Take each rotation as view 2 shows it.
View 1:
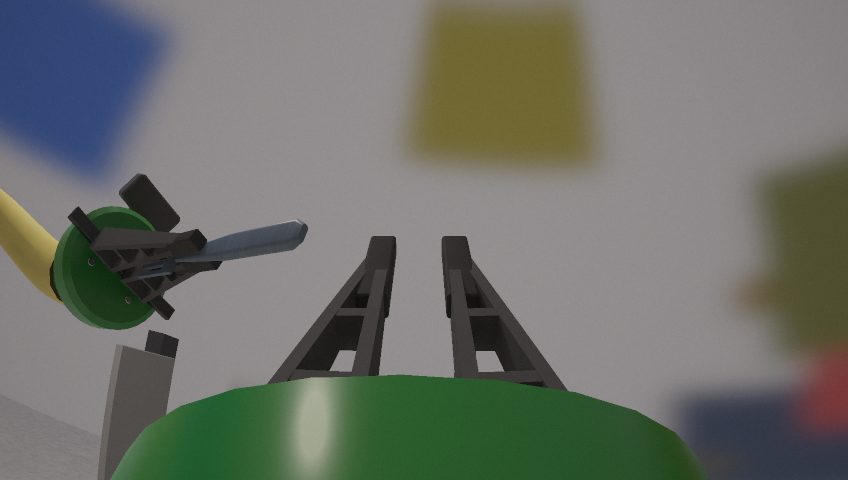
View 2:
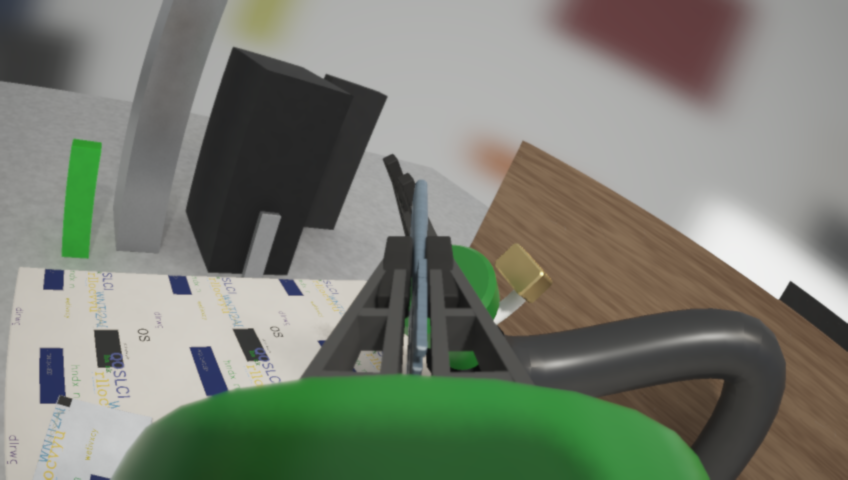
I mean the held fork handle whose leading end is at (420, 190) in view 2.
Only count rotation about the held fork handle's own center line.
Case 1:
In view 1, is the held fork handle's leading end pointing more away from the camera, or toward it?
toward
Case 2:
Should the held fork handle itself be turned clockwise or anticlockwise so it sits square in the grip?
anticlockwise
